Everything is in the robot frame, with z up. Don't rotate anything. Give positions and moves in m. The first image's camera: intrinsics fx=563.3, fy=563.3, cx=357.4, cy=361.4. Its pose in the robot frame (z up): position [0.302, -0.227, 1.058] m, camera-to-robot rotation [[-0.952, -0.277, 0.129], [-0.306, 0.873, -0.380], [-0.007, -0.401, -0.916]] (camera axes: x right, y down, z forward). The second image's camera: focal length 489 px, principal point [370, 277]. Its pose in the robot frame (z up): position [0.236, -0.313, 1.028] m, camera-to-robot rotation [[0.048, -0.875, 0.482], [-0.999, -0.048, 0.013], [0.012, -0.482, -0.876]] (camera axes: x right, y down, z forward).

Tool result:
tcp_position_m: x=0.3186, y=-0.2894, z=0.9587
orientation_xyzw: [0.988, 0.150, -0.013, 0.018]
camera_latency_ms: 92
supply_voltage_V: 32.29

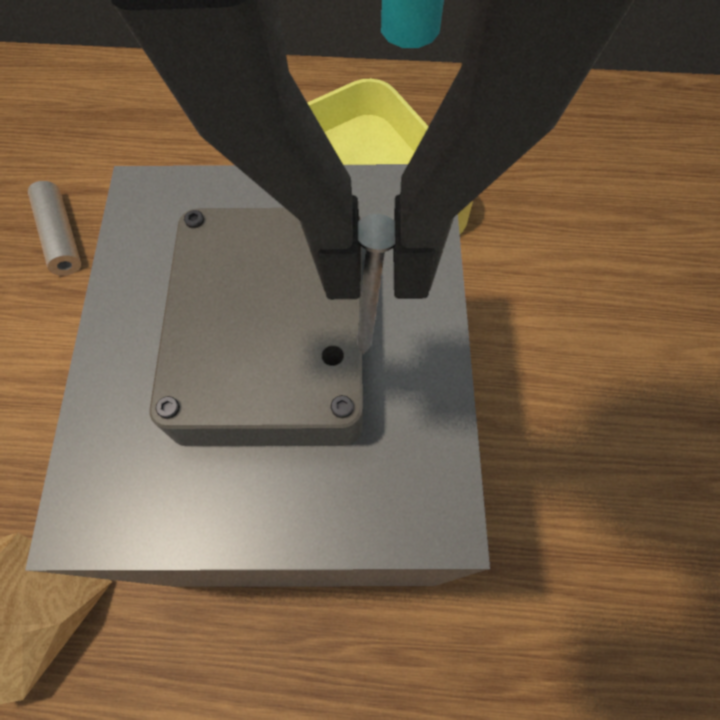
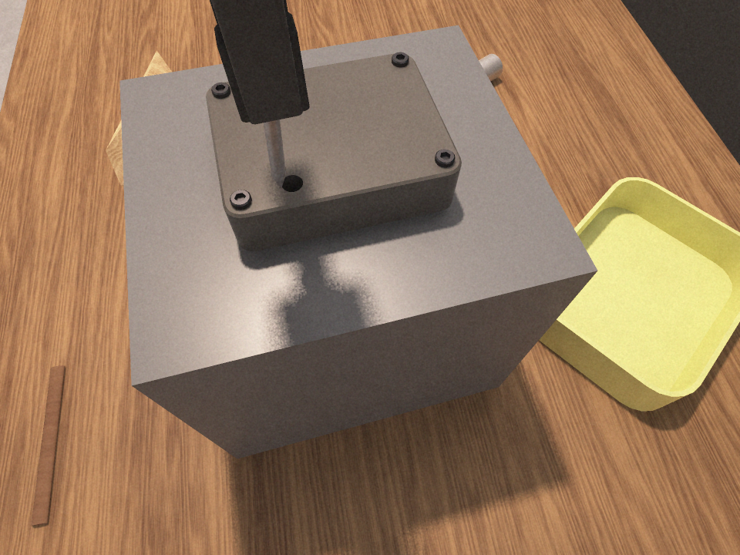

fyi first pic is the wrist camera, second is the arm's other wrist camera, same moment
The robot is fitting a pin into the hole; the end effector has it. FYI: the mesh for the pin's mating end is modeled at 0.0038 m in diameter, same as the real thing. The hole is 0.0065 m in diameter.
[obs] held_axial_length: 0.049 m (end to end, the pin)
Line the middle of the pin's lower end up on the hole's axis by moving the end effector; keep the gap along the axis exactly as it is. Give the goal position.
x=0.3278, y=-0.2902, z=0.9587
